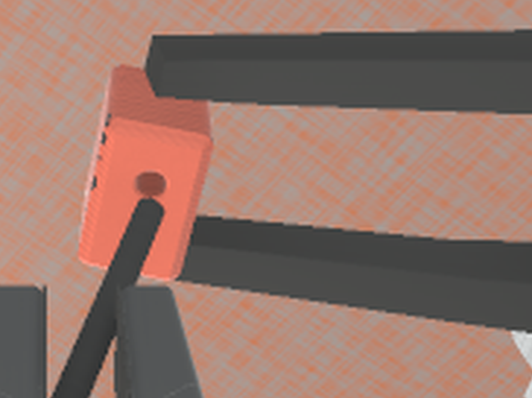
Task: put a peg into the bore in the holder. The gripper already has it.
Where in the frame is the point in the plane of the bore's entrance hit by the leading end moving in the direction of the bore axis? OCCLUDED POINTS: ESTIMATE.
(152, 176)

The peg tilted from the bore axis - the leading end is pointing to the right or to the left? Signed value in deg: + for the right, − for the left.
17

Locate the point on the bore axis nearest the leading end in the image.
(150, 215)

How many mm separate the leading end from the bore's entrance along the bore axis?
8.7 mm

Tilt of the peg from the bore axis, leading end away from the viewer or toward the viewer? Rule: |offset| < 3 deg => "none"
Toward

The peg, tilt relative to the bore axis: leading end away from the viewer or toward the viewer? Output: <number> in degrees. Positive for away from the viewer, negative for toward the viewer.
-11

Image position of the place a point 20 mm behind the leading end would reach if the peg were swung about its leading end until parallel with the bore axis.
(150, 284)

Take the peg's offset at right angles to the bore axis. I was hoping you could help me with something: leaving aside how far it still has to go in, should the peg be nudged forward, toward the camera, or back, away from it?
back

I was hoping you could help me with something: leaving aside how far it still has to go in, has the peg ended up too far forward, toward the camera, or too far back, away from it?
forward

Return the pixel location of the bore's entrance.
(150, 185)

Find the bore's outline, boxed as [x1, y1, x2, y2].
[135, 172, 166, 198]

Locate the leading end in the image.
(152, 205)

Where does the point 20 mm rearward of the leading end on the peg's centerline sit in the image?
(113, 295)

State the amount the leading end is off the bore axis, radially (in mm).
2.0
